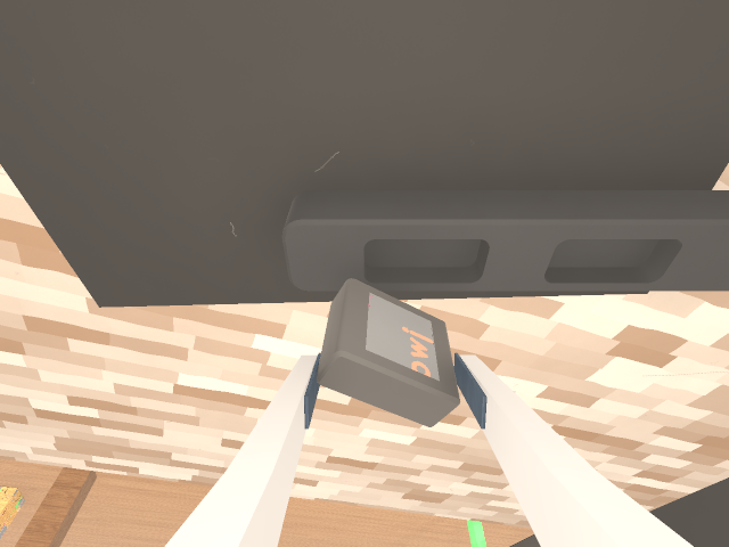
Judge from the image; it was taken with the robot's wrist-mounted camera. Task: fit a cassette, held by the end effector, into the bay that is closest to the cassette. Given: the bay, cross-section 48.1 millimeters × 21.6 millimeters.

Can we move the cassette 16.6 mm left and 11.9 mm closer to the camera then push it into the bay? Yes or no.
No. That move goes the wrong way. Swing the cassette's back end 2° right and 5° farther from the camera, pivoting on its leading end. Turn it 29° counterclockwise, as seen from its back end. Move the cassette 16.6 mm right and 11.9 mm closer to the camera. Then push it straight in.
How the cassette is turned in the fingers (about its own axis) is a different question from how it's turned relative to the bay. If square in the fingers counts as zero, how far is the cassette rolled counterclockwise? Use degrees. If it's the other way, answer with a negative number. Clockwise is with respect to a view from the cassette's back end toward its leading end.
-29
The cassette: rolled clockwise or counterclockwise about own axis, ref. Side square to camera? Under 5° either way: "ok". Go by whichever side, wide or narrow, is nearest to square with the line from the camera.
clockwise
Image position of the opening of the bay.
[424, 262]
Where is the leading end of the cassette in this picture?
[388, 313]
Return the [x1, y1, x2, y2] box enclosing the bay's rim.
[363, 239, 492, 283]
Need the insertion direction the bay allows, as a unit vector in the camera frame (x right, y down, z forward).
[0.00, -0.63, 0.78]
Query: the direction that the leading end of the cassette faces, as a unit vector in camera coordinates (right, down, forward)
[0.05, -0.57, 0.82]
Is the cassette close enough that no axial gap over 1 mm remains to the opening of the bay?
no
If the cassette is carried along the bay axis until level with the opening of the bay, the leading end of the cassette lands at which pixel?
[387, 290]
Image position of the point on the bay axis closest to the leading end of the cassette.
[429, 284]
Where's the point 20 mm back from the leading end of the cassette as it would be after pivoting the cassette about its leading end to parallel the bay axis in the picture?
[391, 354]
